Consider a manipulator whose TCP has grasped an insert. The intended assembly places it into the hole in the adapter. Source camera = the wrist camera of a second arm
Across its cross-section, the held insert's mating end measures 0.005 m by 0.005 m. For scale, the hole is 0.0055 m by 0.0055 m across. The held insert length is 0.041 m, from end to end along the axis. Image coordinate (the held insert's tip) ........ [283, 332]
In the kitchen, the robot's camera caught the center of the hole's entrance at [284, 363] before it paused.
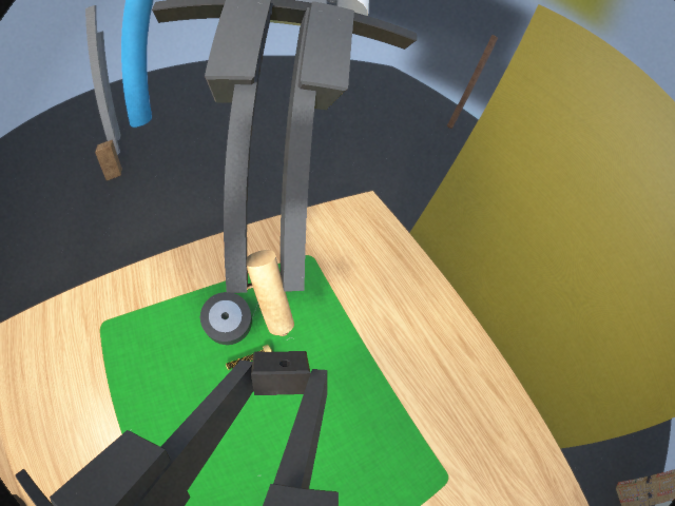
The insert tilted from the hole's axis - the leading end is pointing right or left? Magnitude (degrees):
13 deg right
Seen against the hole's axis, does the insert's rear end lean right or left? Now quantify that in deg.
13 deg left
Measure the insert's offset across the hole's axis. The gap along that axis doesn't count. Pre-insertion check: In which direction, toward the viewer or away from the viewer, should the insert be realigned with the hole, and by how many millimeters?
Away from the viewer, 2 mm
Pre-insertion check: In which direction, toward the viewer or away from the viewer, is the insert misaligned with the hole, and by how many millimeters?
Toward the viewer, 2 mm
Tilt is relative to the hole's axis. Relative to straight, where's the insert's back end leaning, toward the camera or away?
It's leaning toward the camera.
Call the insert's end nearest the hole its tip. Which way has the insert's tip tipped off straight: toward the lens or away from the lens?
Away from the lens, by 11°.
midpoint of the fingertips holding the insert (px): [264, 284]
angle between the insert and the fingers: 17 deg
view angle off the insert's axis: 49 deg
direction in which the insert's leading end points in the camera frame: [0.11, 0.90, 0.43]
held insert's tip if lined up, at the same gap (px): [283, 330]
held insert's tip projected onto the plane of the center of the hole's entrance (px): [285, 365]
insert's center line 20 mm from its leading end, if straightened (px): [282, 294]
